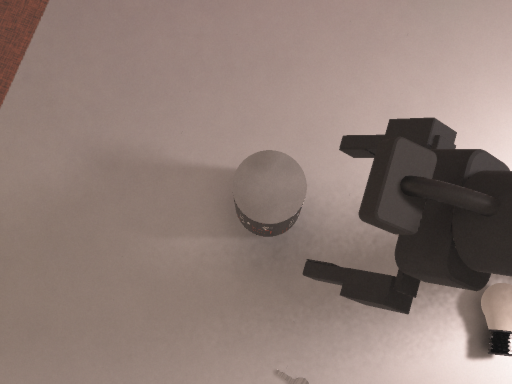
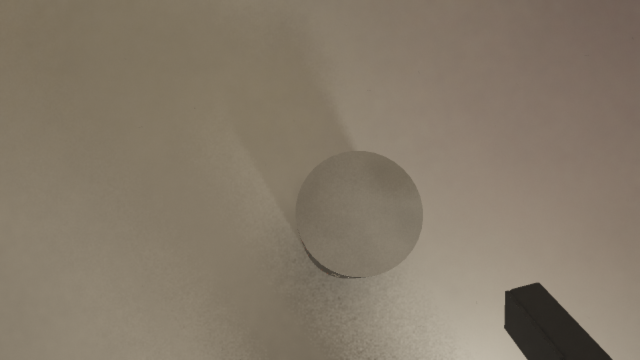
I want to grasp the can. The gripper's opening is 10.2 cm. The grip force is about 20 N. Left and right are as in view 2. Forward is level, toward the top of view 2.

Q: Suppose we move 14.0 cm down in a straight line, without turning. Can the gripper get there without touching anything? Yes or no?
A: Yes
